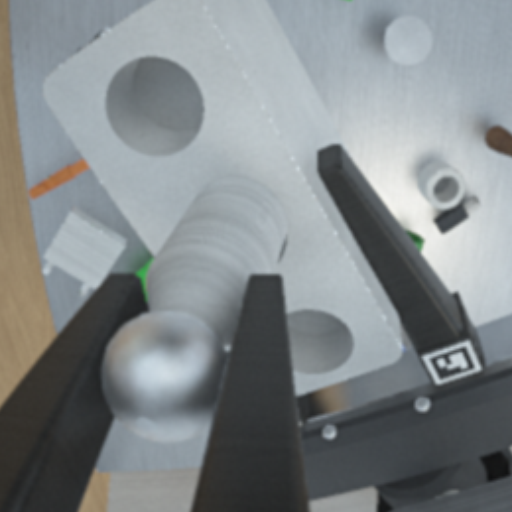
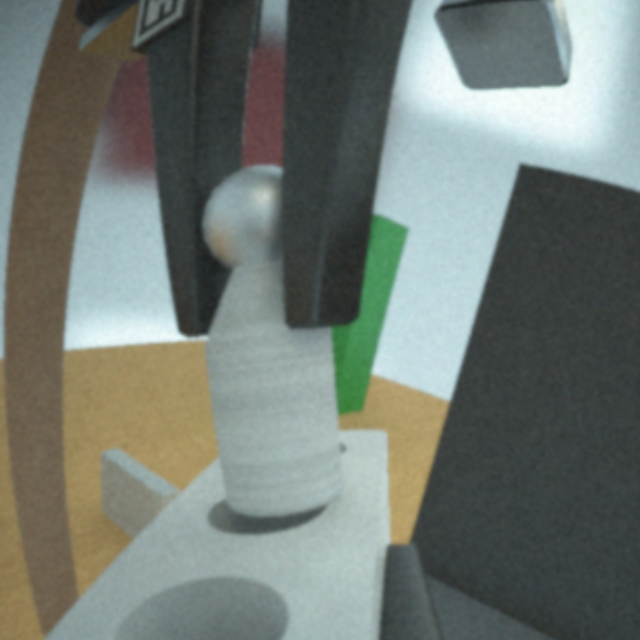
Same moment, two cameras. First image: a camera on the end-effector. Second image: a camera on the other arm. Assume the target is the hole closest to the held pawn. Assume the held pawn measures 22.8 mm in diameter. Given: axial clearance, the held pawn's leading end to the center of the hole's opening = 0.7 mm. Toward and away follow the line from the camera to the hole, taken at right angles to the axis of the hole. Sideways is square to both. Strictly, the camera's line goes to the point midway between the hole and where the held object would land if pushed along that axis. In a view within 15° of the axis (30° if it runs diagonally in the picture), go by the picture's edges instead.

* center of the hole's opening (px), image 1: (238, 237)
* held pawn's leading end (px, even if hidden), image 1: (238, 220)
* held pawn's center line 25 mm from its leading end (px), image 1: (210, 280)
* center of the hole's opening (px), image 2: (266, 507)
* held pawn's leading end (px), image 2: (285, 495)
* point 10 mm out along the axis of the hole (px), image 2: (260, 456)
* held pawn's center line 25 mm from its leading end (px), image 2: (270, 365)
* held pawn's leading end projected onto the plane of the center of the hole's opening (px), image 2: (286, 498)
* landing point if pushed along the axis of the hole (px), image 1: (239, 219)
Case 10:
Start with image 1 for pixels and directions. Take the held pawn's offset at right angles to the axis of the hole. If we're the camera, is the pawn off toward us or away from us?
toward us
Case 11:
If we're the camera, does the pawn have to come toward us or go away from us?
away from us
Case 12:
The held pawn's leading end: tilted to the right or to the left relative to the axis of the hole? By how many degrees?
right, 3°
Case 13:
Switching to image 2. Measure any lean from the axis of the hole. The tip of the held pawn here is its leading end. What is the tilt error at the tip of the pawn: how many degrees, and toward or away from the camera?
3° toward the camera
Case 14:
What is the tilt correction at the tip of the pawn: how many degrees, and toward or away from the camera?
3° away from the camera
